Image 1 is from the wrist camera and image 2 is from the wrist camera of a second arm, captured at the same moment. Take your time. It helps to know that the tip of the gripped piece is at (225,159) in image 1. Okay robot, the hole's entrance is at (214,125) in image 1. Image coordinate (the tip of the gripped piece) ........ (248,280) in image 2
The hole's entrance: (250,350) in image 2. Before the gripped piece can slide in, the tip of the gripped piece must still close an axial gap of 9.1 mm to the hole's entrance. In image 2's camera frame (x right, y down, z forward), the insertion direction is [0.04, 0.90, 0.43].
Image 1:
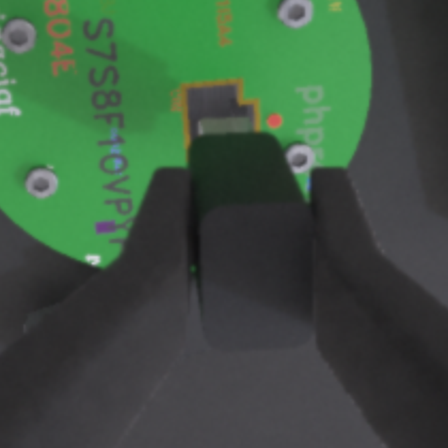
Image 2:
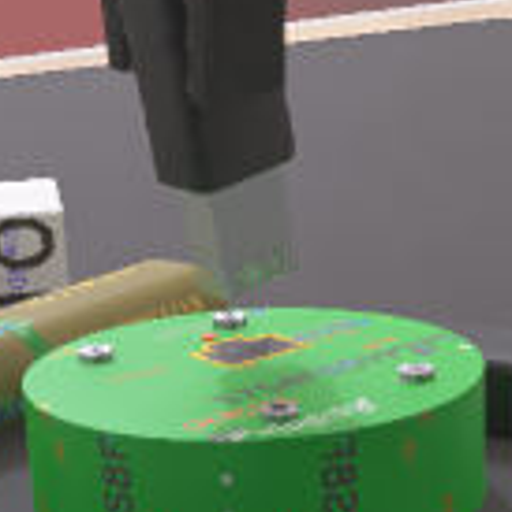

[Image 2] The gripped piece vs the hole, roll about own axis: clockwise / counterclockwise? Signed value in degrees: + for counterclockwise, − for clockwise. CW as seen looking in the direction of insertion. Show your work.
Across its tip, its midline runs from (213,296) to (283,264)
Matched to the hole, that would run from (214,296) to (282,263)
So it's rolled about 2° clockwise
=> -2
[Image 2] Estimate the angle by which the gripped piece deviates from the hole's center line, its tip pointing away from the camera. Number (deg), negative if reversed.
7
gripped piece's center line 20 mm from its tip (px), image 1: (238,207)
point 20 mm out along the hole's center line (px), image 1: (229,193)
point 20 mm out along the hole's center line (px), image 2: (242,197)
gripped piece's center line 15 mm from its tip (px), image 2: (227,169)
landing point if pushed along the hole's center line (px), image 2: (252,348)
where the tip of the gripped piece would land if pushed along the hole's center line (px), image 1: (218,129)
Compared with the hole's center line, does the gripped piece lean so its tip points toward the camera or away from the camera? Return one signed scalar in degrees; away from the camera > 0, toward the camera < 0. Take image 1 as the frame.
10
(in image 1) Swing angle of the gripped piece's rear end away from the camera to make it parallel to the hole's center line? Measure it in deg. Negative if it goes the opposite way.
10
